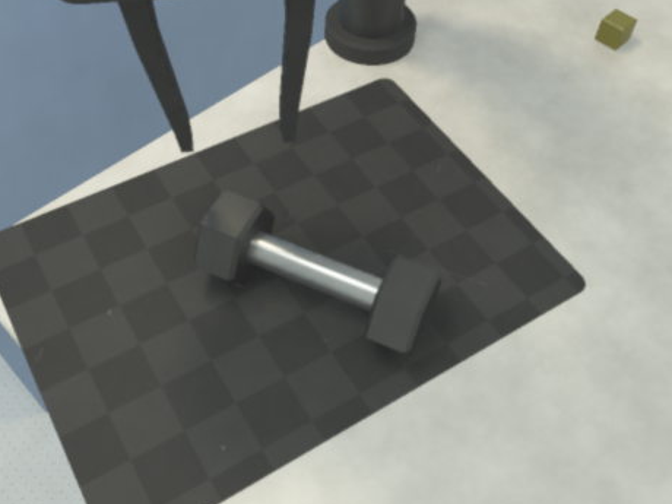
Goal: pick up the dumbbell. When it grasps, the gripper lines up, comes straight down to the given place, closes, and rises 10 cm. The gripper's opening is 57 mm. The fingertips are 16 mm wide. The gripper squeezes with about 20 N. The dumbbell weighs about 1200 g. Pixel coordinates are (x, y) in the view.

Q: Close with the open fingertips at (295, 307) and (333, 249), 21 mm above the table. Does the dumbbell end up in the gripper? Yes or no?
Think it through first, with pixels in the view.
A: Way in: clear.
The fingers overlap it by 20 mm from their tips.
Width at the pads: 24 mm
Once gripped, the pads press on it head-on.
Weight: about 1200 g
Center of mass: (317, 271), 2 mm horizontally from the middle of where it's gripped
The pads can hold that.
Answer: Yes
